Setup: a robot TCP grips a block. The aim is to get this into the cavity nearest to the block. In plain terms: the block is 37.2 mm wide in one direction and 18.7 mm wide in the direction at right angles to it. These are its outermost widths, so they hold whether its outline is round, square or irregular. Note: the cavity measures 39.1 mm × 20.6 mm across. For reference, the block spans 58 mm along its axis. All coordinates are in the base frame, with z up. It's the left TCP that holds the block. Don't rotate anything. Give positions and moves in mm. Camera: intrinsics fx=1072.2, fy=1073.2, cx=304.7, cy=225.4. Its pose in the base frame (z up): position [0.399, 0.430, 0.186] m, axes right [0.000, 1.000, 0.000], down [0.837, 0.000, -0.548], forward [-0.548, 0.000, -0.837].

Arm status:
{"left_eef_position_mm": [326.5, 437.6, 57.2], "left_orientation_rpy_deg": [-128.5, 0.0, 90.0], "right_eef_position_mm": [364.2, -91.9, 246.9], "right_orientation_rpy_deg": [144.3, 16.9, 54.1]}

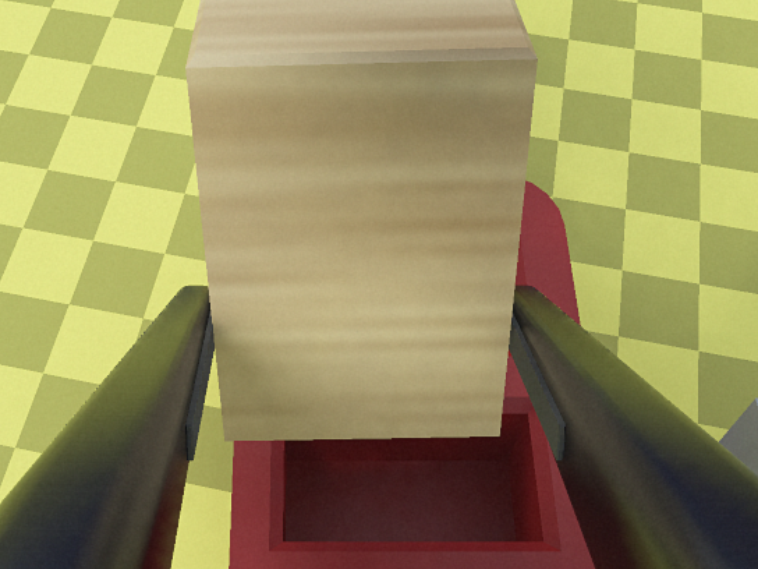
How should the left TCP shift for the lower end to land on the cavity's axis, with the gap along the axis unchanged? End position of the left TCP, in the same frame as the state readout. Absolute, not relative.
[331.4, 446.1, 57.2]
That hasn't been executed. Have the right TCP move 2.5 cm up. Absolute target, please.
[364.2, -91.9, 271.9]
